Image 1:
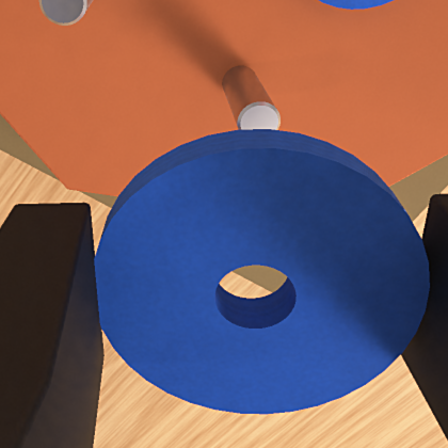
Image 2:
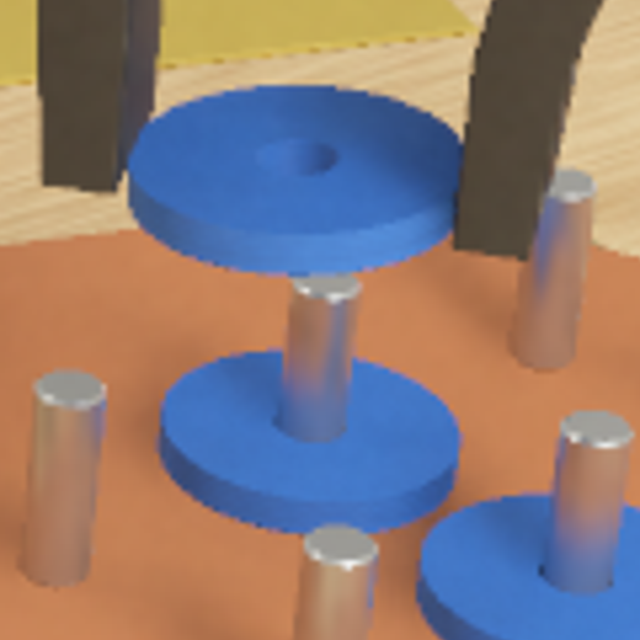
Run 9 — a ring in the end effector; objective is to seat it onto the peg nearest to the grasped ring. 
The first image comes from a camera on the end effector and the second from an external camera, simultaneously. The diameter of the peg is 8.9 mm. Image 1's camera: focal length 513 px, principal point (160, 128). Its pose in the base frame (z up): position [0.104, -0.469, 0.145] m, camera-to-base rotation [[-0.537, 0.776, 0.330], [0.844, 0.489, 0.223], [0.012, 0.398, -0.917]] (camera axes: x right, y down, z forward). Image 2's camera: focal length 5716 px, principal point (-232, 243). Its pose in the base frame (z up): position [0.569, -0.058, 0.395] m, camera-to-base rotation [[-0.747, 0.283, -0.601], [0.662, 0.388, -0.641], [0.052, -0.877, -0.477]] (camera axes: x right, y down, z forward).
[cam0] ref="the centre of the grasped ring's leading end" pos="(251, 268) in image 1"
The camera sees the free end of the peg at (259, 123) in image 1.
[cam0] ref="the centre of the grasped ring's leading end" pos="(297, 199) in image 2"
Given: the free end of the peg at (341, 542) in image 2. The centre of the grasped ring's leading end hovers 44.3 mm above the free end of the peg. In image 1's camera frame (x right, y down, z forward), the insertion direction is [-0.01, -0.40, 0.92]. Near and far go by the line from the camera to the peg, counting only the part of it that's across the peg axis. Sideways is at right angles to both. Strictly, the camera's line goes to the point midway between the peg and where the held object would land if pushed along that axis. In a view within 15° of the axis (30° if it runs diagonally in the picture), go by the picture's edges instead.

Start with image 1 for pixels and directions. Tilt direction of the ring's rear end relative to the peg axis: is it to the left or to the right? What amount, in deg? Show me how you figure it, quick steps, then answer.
Leading end at (251, 268)
10 mm back along its center line: (259, 328)
If it were straight, that would be at (267, 328)
The difference has a component of 7.2 px to the left
At about 9.25 px/mm, that's 7.2 / 9.25 = 0.8 mm
Its rear end leans asin(0.8 / 10) = 5° that way, so its leading end points to the right
Answer: Left, 5°
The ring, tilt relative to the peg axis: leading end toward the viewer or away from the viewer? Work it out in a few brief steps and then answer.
If it were straight, the ring would be seen about 40° from end-on
It's seen about 39° from end-on
Its rear end leans 40 - 39 = 1° toward the viewer, so its leading end points away from the viewer
Answer: Away
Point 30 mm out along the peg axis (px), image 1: (297, 200)
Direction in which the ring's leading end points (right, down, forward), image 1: [0.07, -0.39, 0.92]
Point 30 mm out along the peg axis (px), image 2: (367, 319)
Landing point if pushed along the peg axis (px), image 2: (260, 532)
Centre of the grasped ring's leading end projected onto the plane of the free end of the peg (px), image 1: (213, 128)
